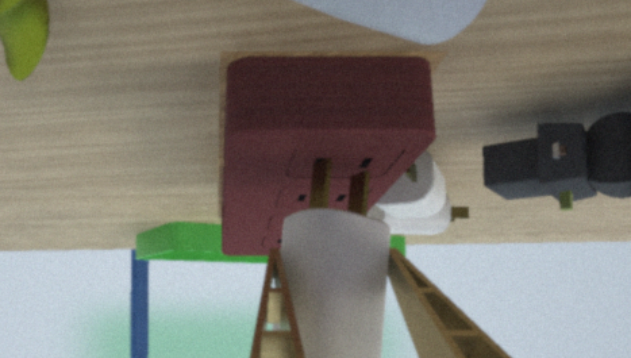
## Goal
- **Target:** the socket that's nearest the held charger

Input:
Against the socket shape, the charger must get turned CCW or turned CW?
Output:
CCW

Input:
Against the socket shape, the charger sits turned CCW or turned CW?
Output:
CW

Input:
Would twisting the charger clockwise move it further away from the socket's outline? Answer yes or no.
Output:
Yes

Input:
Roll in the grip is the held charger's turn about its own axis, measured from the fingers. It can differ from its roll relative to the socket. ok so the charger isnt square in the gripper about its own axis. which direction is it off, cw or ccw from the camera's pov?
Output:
cw

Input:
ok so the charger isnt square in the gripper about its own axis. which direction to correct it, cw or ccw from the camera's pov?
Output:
ccw

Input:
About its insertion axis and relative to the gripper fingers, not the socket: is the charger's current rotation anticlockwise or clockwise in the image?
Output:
clockwise

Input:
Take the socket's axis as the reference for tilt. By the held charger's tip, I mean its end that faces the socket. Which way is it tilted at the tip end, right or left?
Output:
right

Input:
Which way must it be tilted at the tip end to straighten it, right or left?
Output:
left
